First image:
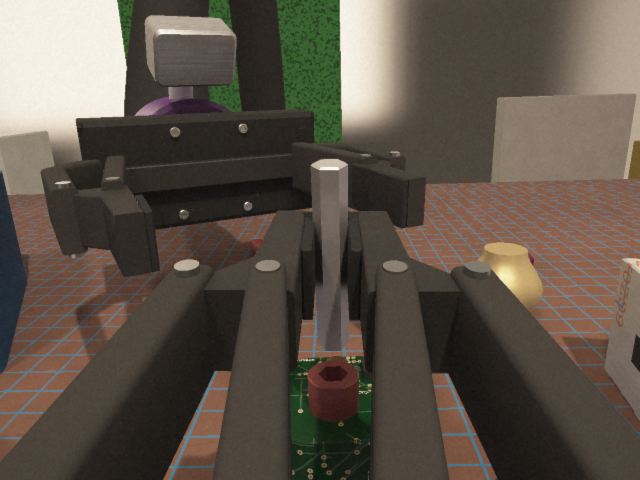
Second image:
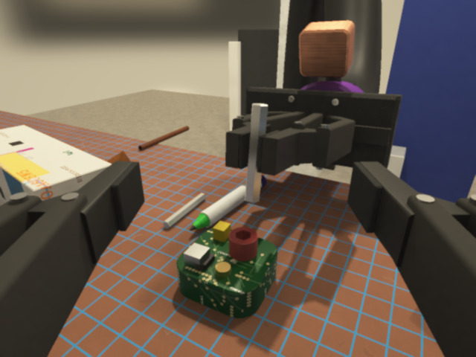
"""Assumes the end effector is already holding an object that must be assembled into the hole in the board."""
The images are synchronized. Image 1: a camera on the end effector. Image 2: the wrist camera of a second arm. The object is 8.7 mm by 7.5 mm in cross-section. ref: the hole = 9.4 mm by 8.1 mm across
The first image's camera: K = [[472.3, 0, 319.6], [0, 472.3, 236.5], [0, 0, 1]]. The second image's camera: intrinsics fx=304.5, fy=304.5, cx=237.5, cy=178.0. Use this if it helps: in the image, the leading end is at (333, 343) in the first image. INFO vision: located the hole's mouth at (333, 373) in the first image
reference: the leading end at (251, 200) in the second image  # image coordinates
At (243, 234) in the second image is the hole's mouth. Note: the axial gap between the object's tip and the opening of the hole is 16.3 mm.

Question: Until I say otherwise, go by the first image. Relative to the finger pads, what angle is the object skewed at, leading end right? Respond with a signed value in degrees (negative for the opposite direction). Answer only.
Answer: +1

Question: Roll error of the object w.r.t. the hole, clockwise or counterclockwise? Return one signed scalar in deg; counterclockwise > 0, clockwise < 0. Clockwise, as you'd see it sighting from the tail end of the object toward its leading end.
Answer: -2

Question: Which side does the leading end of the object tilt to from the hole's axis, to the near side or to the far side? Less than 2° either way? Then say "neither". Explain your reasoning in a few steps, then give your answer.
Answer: If it were straight, the object would be seen about 60° from end-on
It's seen about 52° from end-on
Its tail end leans 60 - 52 = 8° to the near side, so its leading end points to the far side
Answer: far side

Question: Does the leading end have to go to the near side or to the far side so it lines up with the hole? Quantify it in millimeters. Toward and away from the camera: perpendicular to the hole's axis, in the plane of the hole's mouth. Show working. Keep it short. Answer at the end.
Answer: The first image: leading end at (333, 343), hole at (333, 373)
The second image: leading end at (251, 200), hole at (243, 234)
Let g be the gap along the axis, d the offset away from the first image's camera, and s the offset to the right in the first image
s ≈ 0.2 mm
In the first image it looks 8.0 mm out along the axis: 0.84 g + 0.55 d = 8.0
In the second image it looks 18.7 mm out along the axis: 0.81 g - 0.52 d + 0.27 s = 18.7
Solving: g = 16.3 mm, d = -10.4 mm
Answer: 10.4 mm to the far side

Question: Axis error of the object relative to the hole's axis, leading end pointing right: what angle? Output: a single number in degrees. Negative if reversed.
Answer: 0
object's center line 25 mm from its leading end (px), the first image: (331, 264)
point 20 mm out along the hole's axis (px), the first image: (331, 314)
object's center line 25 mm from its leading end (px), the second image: (255, 156)
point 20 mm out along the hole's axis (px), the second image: (243, 203)
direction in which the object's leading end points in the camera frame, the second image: [-0.07, 0.95, 0.31]
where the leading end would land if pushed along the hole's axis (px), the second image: (251, 225)
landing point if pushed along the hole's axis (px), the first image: (334, 394)
